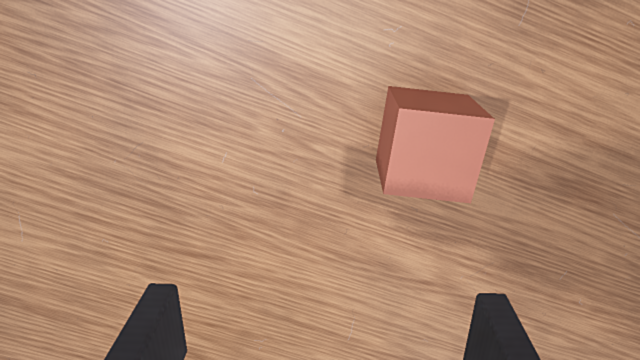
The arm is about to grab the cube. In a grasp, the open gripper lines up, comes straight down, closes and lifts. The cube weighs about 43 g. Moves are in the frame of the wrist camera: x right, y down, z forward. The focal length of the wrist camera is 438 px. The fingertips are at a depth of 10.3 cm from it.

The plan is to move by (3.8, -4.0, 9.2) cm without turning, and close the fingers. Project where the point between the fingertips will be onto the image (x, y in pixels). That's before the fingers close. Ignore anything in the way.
(407, 166)

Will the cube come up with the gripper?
Yes

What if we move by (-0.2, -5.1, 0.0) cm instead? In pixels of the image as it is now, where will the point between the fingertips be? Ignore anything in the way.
(316, 106)

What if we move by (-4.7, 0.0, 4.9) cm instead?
(187, 276)

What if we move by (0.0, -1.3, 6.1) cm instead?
(323, 235)
